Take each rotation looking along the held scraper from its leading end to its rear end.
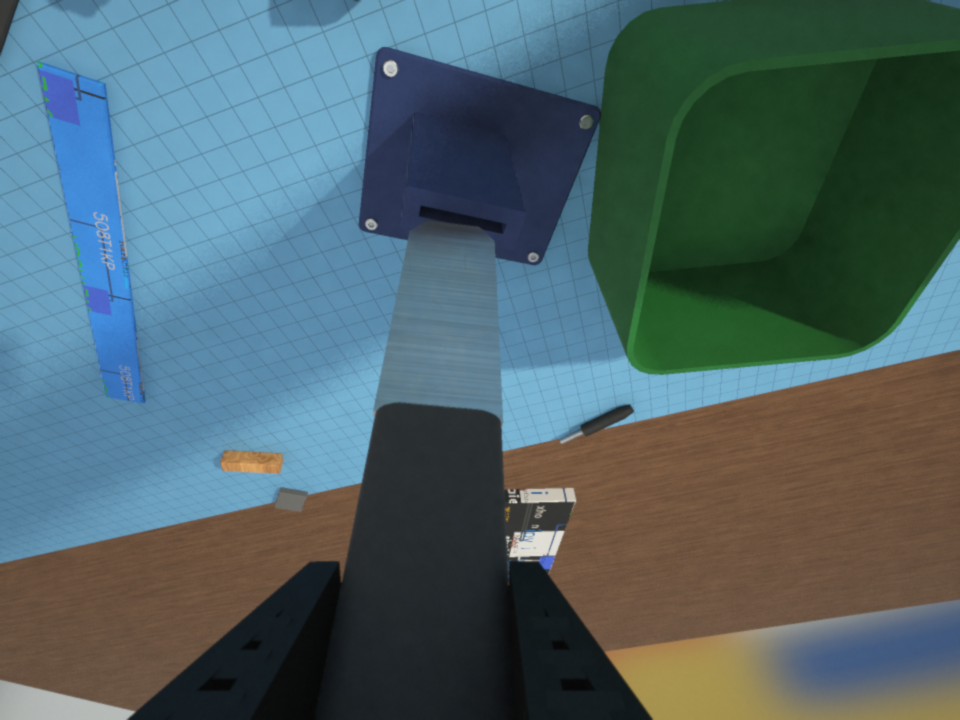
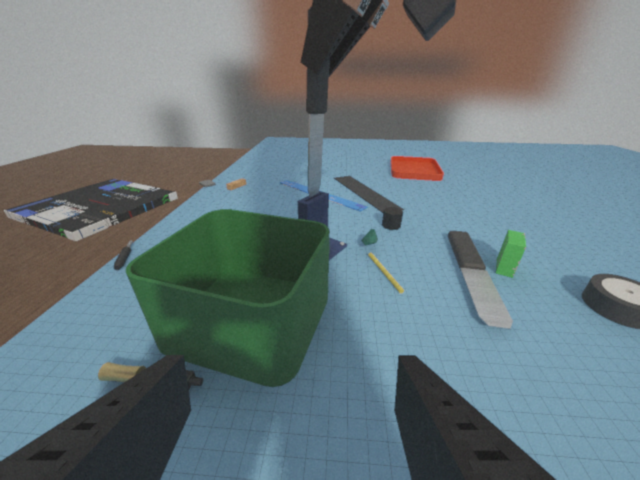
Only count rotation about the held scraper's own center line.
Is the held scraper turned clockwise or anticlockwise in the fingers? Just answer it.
anticlockwise

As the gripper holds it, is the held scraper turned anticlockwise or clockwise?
anticlockwise
